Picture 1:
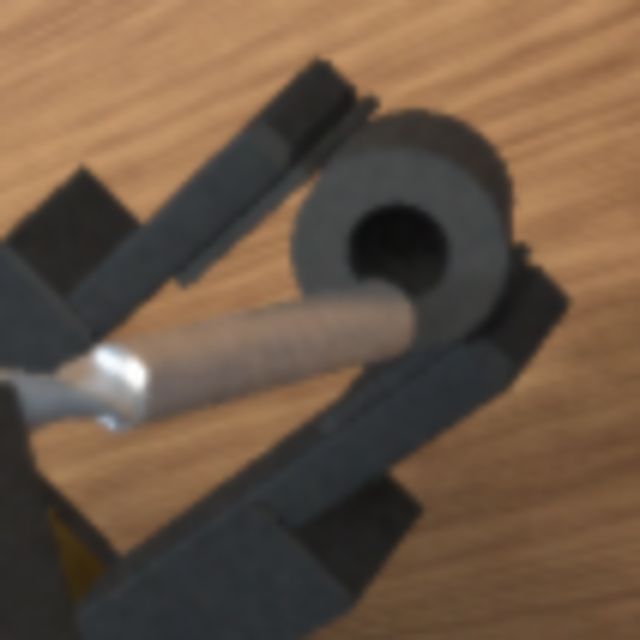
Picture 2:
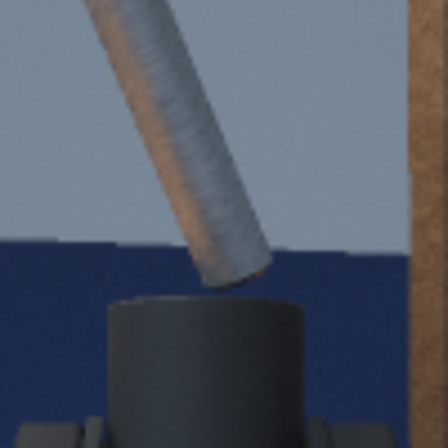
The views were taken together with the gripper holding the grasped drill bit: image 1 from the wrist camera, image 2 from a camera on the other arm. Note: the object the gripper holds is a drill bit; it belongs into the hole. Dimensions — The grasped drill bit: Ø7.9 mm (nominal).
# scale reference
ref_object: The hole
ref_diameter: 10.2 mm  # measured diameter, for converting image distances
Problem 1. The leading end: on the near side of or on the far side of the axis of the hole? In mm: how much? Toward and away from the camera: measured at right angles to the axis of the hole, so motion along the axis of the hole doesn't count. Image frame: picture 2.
Near side, 5.1 mm

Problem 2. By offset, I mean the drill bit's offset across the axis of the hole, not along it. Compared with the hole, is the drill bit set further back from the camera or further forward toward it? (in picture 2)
Further forward

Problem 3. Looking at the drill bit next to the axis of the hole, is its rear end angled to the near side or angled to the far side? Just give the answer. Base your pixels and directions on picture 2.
Near side

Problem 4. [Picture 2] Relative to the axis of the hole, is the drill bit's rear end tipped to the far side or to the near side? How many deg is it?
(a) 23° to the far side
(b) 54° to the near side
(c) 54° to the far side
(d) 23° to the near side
d

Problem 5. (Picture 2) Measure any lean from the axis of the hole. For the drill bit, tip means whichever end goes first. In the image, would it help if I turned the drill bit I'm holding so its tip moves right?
No

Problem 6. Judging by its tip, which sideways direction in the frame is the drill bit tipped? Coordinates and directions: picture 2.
Right
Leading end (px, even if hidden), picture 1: (385, 318)
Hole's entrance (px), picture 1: (398, 252)
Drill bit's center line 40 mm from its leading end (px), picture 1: (113, 387)
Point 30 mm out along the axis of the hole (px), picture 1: (375, 318)
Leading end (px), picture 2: (241, 276)
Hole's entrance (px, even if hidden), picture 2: (206, 306)
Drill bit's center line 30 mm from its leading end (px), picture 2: (131, 14)
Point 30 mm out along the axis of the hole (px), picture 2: (206, 42)
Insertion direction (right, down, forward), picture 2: [0.00, 0.99, -0.15]
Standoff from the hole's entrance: 2.6 mm
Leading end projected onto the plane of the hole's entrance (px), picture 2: (241, 301)
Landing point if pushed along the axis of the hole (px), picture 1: (387, 312)

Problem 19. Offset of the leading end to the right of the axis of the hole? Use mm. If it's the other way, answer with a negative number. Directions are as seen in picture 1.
-0.8
